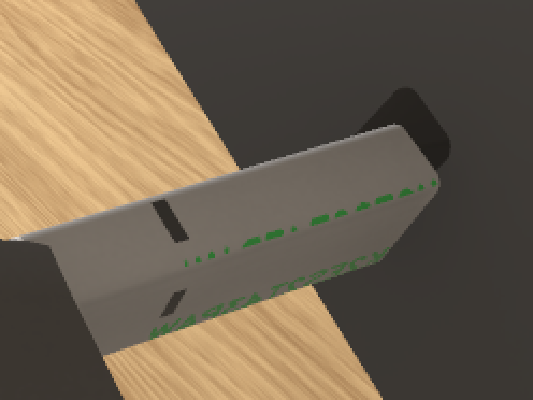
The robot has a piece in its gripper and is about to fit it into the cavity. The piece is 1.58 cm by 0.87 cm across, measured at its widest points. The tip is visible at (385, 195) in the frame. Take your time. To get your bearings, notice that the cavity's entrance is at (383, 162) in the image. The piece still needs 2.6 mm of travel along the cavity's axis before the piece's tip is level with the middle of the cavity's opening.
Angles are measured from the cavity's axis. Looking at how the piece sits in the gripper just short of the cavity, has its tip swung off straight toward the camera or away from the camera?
Its tip has swung 10° toward the camera.

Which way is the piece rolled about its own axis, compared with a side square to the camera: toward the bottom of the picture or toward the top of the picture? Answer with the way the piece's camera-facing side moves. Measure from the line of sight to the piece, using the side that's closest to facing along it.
up

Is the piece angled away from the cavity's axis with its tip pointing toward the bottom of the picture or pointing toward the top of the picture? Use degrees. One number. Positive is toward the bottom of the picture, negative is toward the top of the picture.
-4

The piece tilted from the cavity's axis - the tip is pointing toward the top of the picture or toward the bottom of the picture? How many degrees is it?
4 degrees up

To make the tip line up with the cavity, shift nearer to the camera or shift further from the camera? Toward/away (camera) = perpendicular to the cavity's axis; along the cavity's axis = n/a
further

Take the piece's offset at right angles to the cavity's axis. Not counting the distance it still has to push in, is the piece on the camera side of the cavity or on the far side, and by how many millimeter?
On the camera side, 2 mm.

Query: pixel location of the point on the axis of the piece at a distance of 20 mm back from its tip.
(230, 245)

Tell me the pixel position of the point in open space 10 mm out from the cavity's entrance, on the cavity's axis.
(318, 176)

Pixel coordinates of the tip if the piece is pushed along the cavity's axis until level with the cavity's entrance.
(402, 191)
